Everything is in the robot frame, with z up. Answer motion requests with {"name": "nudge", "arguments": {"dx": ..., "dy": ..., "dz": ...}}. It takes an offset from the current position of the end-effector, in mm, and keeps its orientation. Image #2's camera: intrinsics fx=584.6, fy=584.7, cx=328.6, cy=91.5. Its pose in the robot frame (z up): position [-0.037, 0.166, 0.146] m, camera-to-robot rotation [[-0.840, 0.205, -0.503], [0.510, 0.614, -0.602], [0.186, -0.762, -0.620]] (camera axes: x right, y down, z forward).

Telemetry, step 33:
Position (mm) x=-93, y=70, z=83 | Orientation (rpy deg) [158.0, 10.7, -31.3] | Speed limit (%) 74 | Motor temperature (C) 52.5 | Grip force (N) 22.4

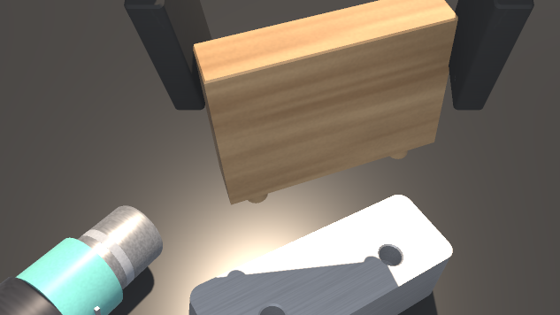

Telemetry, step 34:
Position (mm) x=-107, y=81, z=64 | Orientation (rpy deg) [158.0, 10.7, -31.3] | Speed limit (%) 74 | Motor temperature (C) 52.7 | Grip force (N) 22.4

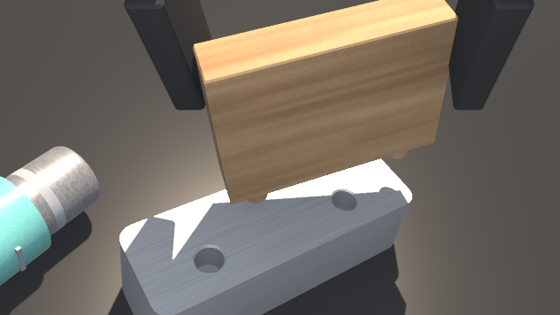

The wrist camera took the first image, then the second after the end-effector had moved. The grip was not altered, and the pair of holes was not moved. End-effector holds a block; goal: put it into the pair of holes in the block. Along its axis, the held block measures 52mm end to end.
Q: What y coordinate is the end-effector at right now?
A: 81 mm

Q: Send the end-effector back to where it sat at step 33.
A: {"name": "nudge", "arguments": {"dx": 14, "dy": -11, "dz": 19}}
